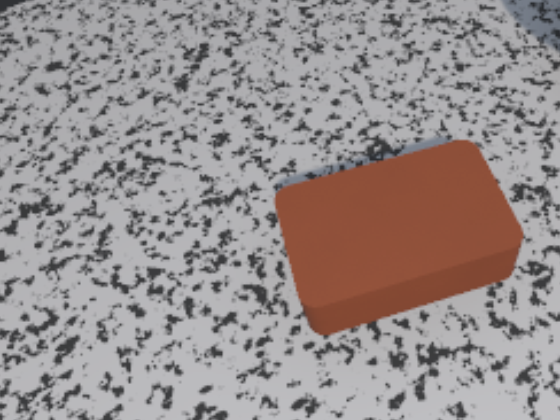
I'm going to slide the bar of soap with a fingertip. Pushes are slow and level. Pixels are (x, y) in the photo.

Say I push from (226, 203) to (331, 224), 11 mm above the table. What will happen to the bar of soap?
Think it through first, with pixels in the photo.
In the photo, it goes mostly right.
The center of mass is at (396, 233).
The push's line passes through the center of mass.
Pushing right, through the center of mass, slides it with almost no turn.
Answer: It slides along with almost no turn.
